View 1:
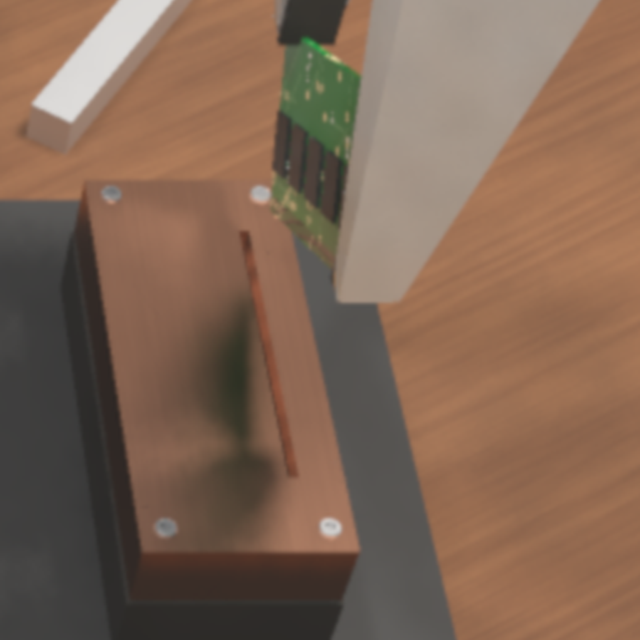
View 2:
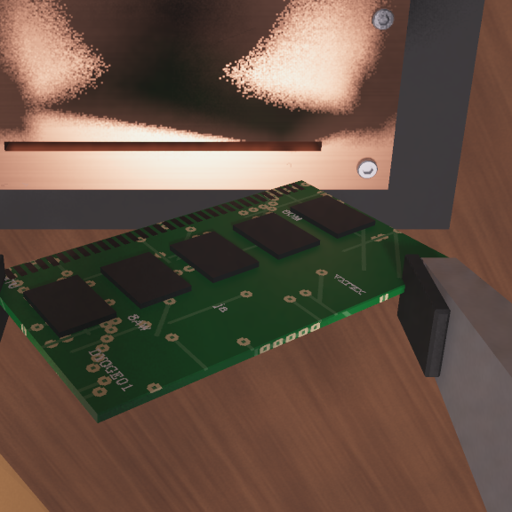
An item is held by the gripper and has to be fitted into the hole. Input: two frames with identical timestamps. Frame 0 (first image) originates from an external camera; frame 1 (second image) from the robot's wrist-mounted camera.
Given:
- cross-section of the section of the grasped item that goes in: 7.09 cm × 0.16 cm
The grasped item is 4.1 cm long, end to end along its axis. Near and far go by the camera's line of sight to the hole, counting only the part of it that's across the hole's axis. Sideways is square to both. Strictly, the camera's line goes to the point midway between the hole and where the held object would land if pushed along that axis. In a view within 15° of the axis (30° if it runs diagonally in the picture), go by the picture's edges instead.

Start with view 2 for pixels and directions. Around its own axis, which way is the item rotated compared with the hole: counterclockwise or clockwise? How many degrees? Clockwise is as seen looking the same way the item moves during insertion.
0°
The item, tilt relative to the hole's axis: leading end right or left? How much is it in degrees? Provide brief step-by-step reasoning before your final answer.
Leading end at [159, 225]
30 mm back along its center line: [259, 298]
If it were straight, that would be at [157, 314]
The difference has a component of 103.0 px right
At about 6.28 px/mm, that's 103.0 / 6.28 = 16.4 mm
Its rear end leans asin(16.4 / 30) = 33° that way, so its leading end points left
=> 33° left
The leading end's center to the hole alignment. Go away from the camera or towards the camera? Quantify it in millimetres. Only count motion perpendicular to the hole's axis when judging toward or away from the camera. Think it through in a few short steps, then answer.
View 2: leading end at [159, 225], hole at [163, 146]
View 1: leading end at [313, 250], hole at [268, 349]
Let g be the gap along the axis, d the offset away from view 2's camera, and s the offset to the right in view 2
s ≈ -0.2 mm
In view 2 it looks 15.1 mm out along the axis: 0.37 g + 0.93 d = 15.1
In view 1 it looks 22.7 mm out along the axis: 0.68 g + 0.24 d + 0.69 s = 22.7
Solving: g = 32.4 mm, d = 3.3 mm
=> 3.3 mm towards
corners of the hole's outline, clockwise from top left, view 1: [239, 233], [249, 233], [298, 475], [287, 475]
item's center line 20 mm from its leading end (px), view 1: [322, 156]
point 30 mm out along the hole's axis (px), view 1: [295, 256]
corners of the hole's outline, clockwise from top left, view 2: [7, 141], [318, 141], [317, 151], [8, 151]
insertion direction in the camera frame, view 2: [0.00, -0.40, 0.92]
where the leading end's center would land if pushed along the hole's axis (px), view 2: [161, 159]
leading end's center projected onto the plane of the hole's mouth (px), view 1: [283, 350]
